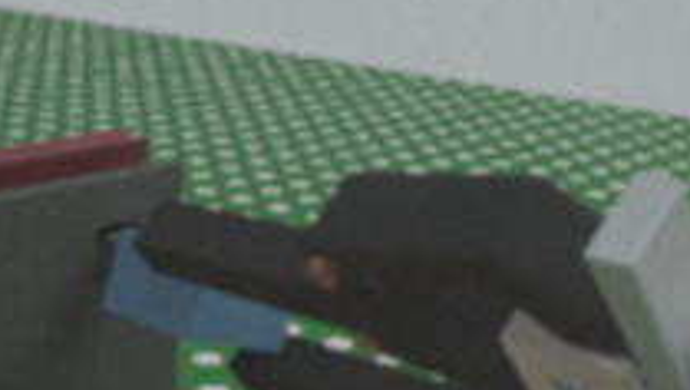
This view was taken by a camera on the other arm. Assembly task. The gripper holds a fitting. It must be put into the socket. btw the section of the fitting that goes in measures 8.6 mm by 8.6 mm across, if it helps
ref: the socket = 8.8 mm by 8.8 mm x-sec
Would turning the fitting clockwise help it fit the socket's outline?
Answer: No.
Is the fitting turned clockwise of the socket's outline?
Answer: Yes.
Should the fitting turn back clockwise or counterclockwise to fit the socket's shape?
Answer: counterclockwise
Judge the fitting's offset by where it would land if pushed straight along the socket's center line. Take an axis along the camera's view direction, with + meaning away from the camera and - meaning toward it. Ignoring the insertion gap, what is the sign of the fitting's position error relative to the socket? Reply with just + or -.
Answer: -
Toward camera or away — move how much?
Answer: 1 mm away from the camera.
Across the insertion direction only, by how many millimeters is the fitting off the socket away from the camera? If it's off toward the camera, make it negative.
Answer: -1 mm
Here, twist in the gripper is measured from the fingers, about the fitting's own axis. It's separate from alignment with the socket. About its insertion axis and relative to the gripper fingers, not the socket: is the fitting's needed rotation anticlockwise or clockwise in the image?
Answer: clockwise
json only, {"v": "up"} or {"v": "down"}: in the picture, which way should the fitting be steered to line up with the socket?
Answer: {"v": "up"}
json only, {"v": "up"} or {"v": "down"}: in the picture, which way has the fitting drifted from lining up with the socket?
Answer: {"v": "down"}
